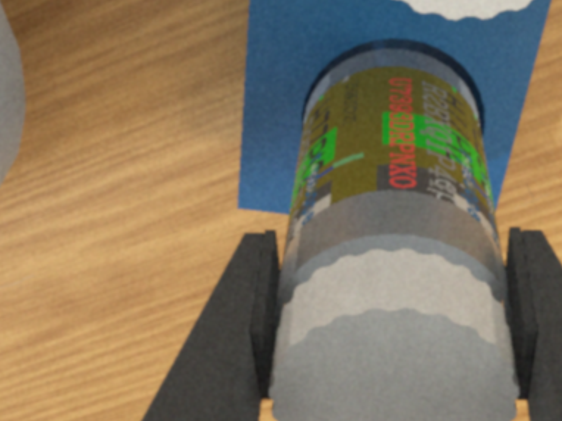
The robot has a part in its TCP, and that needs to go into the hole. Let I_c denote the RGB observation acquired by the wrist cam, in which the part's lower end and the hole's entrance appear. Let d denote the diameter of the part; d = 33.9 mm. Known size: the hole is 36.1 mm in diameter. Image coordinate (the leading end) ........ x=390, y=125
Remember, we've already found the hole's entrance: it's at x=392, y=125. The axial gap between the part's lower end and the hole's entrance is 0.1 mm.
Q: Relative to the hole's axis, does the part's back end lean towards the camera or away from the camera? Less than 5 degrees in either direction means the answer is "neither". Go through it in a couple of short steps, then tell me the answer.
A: Leading end at x=390, y=125
50 mm back along its center line: x=391, y=281
If it were straight, that would be at x=391, y=281
The difference has a component of 0.0 px towards the camera
At about 5.18 px/mm, that's 0.0 / 5.18 = 0.0 mm
Its back end leans asin(0.0 / 50) = 0° that way
Answer: neither
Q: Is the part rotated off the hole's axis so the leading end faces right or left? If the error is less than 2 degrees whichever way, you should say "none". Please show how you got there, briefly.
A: Leading end at x=390, y=125
50 mm back along its center line: x=391, y=281
If it were straight, that would be at x=391, y=281
The difference has a component of 0.0 px left
At about 6.58 px/mm, that's 0.0 / 6.58 = 0.0 mm
Its back end leans asin(0.0 / 50) = 0° that way
Answer: none
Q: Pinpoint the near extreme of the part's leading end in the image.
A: x=389, y=54
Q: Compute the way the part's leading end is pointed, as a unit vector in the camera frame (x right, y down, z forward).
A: [0.05, -0.59, 0.80]
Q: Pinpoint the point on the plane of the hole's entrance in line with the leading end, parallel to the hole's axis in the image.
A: x=390, y=125
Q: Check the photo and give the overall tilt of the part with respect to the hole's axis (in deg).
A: 0 degrees
